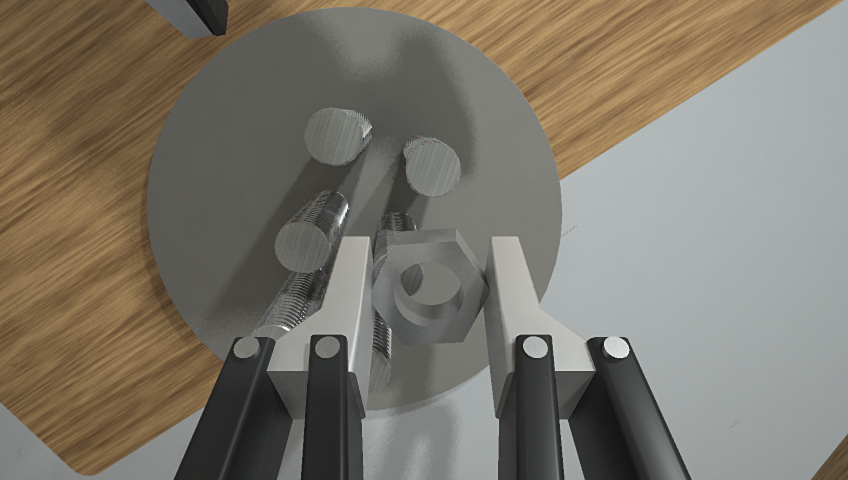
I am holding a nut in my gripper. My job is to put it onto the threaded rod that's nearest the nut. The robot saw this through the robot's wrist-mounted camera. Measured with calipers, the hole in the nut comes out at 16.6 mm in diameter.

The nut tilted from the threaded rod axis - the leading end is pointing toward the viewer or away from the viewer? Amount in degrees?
1° away
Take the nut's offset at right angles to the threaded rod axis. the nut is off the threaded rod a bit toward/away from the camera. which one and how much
toward, 3.3 mm
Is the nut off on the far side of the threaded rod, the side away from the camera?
No
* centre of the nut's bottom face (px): (431, 276)
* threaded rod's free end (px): (397, 276)
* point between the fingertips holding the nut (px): (429, 267)
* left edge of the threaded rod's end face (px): (373, 279)
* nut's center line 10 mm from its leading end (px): (429, 289)
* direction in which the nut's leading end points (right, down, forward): [0.06, -0.25, 0.97]
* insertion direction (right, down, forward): [-0.06, -0.25, 0.97]
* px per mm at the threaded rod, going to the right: 3.4
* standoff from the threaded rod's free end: 11.9 mm
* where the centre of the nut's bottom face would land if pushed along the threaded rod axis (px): (428, 262)
